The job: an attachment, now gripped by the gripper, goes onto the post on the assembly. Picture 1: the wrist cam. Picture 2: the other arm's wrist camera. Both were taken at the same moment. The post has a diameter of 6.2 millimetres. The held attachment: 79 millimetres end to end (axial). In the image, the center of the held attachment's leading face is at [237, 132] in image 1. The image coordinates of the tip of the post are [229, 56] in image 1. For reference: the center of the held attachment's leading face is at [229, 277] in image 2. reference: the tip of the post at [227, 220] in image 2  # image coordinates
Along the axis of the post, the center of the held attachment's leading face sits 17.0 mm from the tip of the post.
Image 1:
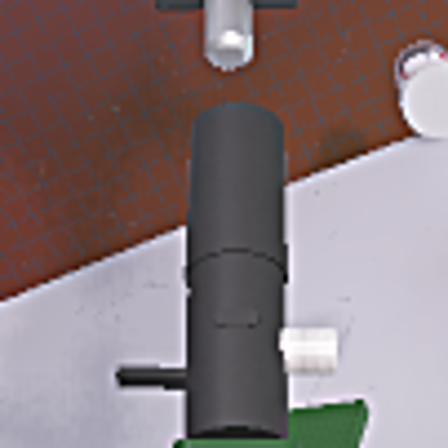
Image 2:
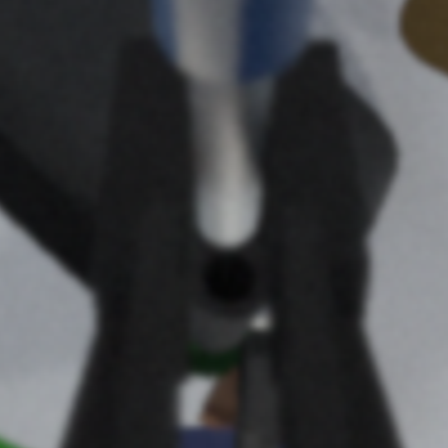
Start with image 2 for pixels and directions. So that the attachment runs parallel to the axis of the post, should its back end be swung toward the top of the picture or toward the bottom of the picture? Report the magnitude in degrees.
3° down

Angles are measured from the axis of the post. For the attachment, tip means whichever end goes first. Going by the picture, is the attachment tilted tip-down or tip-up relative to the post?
tip-down

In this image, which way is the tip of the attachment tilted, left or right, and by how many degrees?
Right, 3 degrees

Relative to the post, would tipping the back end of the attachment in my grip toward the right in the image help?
Yes

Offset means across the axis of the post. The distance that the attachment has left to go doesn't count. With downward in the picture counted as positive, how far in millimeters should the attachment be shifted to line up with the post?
-2.9 mm

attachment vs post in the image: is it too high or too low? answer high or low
low
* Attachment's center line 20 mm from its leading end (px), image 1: [236, 268]
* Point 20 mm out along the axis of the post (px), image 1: [235, 166]
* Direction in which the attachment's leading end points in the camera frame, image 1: [-0.04, -0.85, 0.52]
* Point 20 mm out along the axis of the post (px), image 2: [226, 260]
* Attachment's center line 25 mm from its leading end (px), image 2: [220, 305]
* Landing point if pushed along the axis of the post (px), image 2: [230, 245]
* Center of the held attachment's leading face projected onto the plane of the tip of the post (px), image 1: [232, 40]

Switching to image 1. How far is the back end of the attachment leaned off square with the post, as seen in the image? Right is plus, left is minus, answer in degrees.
-3°

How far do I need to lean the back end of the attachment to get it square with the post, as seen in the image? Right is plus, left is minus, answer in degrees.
3°
